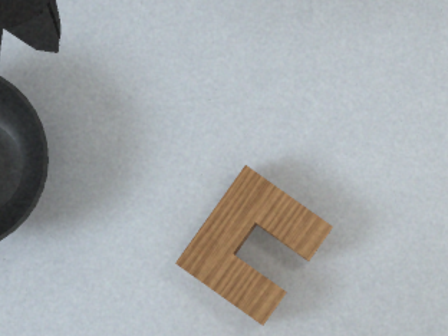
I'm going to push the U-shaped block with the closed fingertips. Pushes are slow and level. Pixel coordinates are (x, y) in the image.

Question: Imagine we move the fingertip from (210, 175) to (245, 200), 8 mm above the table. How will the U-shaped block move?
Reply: It slides, and turns clockwise by about 20° (seen from above).
